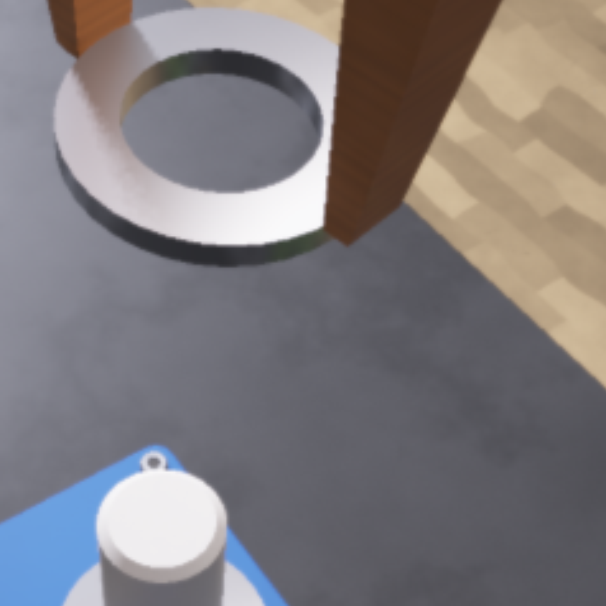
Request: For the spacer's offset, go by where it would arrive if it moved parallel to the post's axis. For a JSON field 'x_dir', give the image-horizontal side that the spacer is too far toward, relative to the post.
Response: right
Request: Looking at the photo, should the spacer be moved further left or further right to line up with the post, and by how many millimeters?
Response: Further left, 8.1 mm
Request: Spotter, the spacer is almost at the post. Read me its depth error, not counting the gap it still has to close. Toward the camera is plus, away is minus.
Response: -3.8 mm
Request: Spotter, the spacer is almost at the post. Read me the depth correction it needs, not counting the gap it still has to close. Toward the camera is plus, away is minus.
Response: +3.8 mm
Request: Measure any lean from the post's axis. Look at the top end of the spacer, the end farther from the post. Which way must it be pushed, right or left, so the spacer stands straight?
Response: Left
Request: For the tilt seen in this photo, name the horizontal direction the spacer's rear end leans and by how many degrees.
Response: Right, 3°
